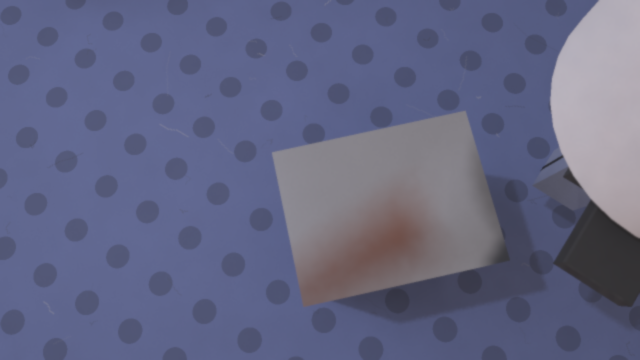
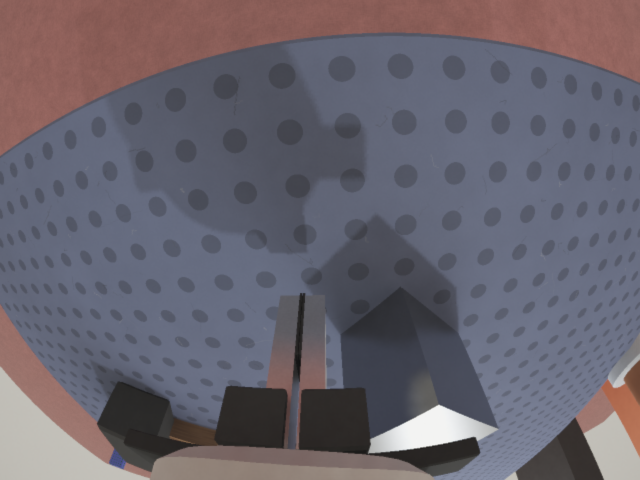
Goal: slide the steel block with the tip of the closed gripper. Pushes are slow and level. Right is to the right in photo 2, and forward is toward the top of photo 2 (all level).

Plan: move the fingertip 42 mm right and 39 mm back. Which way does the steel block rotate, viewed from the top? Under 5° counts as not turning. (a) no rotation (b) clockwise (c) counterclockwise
a

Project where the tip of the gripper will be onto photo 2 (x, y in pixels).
(389, 363)

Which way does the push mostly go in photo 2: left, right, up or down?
right

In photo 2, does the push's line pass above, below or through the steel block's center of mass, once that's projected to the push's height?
Through it
